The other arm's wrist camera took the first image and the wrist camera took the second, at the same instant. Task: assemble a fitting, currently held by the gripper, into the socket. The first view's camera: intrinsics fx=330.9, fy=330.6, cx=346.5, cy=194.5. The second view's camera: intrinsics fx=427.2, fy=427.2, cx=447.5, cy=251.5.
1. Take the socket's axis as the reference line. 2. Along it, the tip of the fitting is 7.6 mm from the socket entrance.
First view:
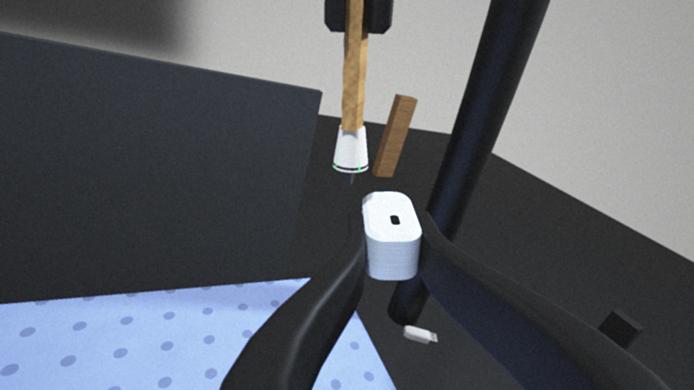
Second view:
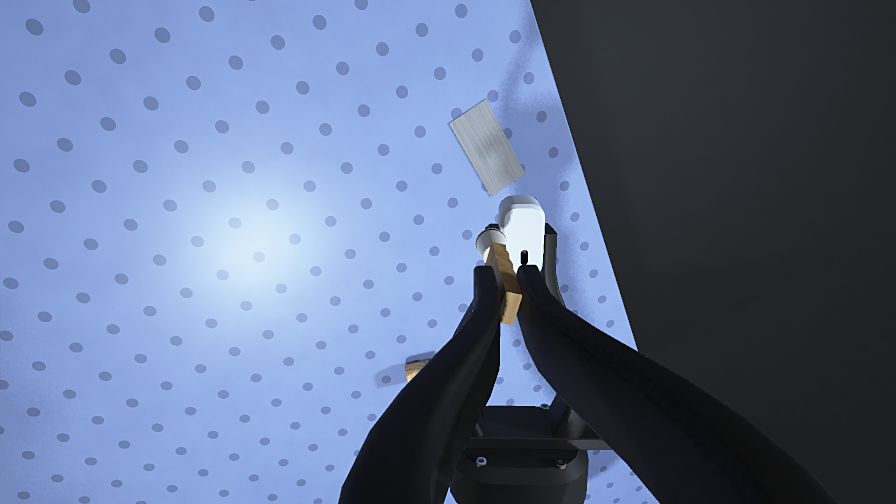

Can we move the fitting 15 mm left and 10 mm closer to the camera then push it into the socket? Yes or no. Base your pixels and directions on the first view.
No. That move goes the wrong way. Tilt the fitting's rear end 3° left, pivoting on its tip. Roll it 14° counterclockwise, as seen from its rear end. Move the fitting 15 mm right and 10 mm closer to the camera. Then push it straight in.
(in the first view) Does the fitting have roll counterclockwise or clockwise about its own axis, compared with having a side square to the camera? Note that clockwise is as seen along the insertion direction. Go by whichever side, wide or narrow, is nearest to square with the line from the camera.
clockwise
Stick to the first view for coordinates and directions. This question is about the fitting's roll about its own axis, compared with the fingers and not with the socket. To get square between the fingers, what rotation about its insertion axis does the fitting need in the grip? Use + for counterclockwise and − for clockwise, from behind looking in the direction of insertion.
14°
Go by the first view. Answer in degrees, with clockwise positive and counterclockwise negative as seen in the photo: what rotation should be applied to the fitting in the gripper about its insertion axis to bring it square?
-14°
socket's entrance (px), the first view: (395, 219)
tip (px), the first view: (349, 183)
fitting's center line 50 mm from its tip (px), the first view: (357, 17)
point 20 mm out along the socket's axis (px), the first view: (398, 160)
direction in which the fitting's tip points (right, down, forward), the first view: [-0.04, 0.90, 0.44]
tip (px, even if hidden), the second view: (489, 237)
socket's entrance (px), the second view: (524, 257)
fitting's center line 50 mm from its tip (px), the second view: (506, 297)
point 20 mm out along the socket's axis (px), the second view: (530, 277)
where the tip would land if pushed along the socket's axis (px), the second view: (488, 231)
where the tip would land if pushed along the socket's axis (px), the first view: (349, 203)
